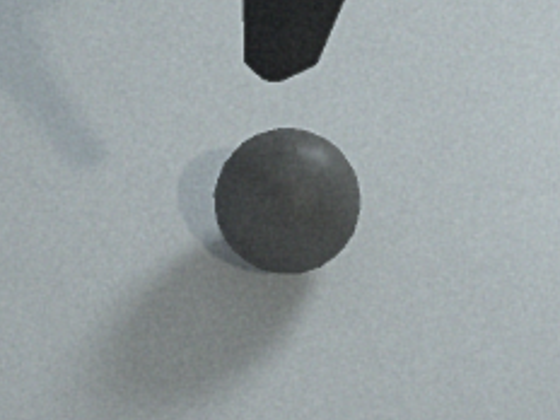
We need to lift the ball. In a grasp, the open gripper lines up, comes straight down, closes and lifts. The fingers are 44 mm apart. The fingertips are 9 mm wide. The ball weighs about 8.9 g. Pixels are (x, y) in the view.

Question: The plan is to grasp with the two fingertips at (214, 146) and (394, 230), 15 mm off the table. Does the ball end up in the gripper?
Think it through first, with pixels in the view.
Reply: Way in: clear.
The fingers overlap it by 15 mm from their tips.
Width at the pads: 29 mm
Once gripped, the pads press on it about 15° from head-on.
Weight: about 8.9 g
Center of mass: (286, 200), 5 mm horizontally from the middle of where it's gripped
The pads can hold that.
Answer: Yes
